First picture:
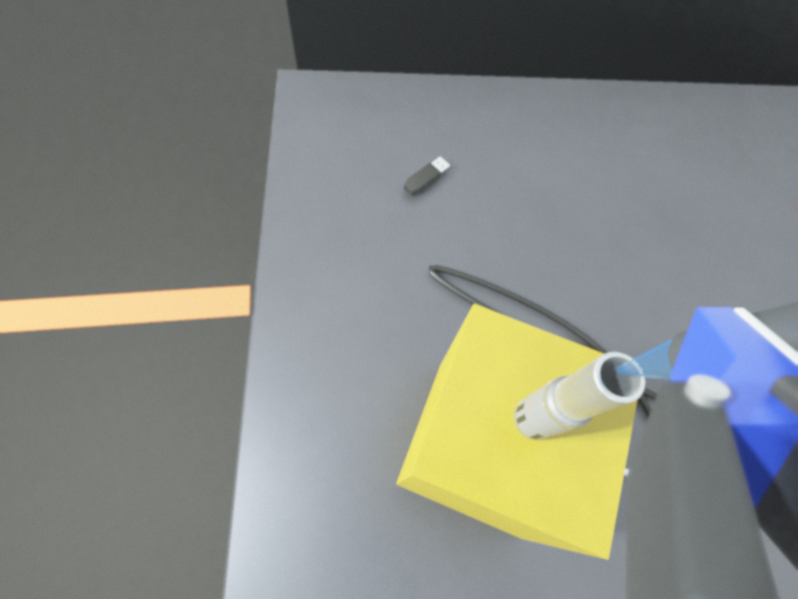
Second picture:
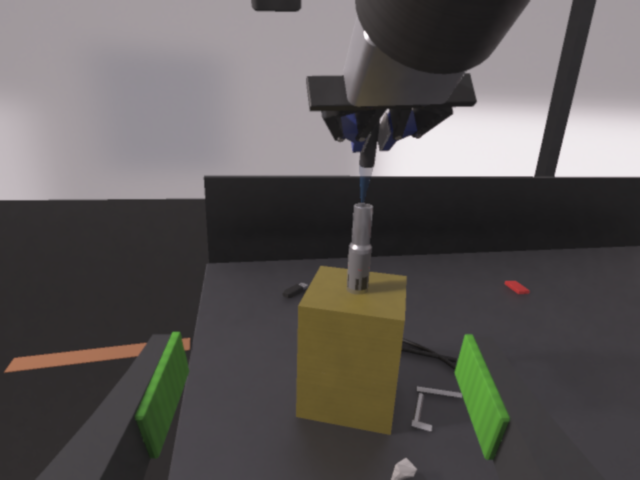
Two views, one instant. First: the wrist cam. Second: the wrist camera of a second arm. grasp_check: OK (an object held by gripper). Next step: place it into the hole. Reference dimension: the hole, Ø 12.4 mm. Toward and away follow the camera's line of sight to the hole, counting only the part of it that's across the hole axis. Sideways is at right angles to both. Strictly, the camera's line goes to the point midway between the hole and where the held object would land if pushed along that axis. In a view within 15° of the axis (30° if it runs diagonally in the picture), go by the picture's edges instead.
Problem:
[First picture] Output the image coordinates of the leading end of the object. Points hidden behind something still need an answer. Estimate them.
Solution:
[620, 370]
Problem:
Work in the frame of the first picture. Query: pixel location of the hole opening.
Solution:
[620, 376]
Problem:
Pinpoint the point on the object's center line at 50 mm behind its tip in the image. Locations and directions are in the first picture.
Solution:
[759, 346]
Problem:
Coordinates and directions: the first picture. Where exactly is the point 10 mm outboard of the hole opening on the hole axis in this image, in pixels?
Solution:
[638, 367]
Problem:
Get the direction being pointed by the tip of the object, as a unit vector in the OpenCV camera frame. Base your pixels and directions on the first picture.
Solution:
[-0.05, 0.24, 0.97]
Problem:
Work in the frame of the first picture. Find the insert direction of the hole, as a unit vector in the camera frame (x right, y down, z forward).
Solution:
[-0.06, 0.40, 0.91]
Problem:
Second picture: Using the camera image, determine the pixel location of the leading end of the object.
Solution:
[362, 202]
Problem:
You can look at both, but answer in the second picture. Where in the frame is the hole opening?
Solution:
[363, 205]
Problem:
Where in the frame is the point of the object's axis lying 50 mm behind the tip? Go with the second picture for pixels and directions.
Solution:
[369, 142]
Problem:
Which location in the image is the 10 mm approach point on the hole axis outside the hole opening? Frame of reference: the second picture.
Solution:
[364, 193]
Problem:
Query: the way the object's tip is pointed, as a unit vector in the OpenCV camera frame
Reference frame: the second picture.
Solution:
[-0.06, 0.87, 0.50]
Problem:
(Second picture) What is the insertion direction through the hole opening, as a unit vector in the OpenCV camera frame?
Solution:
[-0.04, 0.94, 0.34]
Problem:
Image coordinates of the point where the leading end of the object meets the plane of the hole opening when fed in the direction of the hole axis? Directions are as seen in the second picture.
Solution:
[362, 205]
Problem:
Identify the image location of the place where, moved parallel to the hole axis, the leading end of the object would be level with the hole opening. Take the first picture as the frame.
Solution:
[616, 372]
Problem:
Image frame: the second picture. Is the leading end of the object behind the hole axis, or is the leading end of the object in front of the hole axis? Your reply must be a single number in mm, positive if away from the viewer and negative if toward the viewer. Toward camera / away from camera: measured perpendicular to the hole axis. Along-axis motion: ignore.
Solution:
0.9
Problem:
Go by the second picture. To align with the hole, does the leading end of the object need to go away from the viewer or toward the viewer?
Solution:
Toward
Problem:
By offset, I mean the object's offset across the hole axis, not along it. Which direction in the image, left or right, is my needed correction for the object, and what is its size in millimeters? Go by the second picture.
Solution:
Right, 1.3 mm
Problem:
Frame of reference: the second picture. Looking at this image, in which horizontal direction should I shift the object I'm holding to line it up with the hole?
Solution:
To the right.
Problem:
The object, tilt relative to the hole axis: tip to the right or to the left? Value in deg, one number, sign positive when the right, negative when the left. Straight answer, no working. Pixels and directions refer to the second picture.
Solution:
-2
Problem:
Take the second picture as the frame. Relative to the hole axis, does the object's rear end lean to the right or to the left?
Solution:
Right
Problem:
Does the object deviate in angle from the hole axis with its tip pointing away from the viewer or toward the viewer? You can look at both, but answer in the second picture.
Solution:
Away
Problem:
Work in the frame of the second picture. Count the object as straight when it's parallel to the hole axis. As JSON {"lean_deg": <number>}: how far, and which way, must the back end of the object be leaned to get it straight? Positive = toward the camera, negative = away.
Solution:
{"lean_deg": -10}
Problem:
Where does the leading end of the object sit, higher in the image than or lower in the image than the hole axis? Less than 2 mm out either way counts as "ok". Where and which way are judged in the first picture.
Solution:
ok
